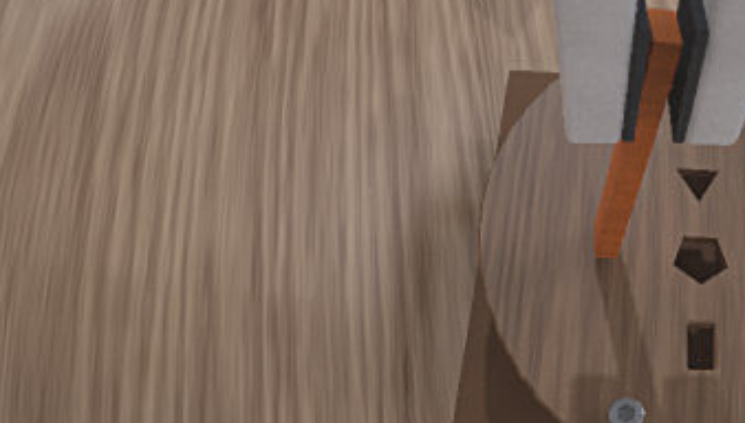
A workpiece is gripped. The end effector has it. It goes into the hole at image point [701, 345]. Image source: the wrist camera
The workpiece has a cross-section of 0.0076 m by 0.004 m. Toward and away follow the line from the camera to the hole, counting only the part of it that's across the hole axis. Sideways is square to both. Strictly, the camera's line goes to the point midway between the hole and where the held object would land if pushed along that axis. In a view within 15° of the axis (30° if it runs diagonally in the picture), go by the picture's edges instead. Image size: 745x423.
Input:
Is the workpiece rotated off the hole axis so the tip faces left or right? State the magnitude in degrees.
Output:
4° left
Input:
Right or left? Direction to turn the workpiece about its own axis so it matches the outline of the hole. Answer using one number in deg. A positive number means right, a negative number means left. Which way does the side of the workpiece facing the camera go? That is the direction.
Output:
-4
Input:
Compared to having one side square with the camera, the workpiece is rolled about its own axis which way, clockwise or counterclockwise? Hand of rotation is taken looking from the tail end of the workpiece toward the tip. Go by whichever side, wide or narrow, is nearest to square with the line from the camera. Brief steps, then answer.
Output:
Across its tip, its midline runs from (594, 240) to (615, 241)
Square to the camera, that would run from (594, 237) to (615, 243)
So it's rolled about 15° counterclockwise
Final answer: counterclockwise
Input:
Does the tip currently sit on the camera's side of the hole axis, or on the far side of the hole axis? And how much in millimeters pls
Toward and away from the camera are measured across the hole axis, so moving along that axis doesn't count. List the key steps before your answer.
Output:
Tip at (605, 240), hole at (701, 345)
Gap along the axis ≈ 0.8 mm
Pushed straight in, it lands at (604, 243)
Its miss has a component of 70.4 px away from the camera
Scale that way ≈ 5.13 px/mm
Offset = 70.4 / 5.13 = 13.7 mm
Final answer: 13.7 mm to the far side
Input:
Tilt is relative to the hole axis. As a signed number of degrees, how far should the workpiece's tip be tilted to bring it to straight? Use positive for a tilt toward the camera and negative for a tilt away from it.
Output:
-9°
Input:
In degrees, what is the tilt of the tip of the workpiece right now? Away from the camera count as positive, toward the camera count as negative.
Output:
-9°
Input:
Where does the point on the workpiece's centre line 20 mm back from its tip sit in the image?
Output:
(626, 167)
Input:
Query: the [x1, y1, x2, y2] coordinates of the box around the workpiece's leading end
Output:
[593, 223, 616, 258]
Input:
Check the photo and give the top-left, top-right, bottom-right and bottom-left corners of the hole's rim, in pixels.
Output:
(687, 322), (715, 323), (715, 370), (686, 368)
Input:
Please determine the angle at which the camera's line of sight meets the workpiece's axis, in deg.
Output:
38
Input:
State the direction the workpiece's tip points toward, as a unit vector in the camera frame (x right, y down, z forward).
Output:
[-0.05, 0.69, 0.72]
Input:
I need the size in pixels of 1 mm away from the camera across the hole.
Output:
5.4
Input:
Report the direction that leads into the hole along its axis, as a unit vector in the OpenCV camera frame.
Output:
[0.07, 0.60, 0.80]
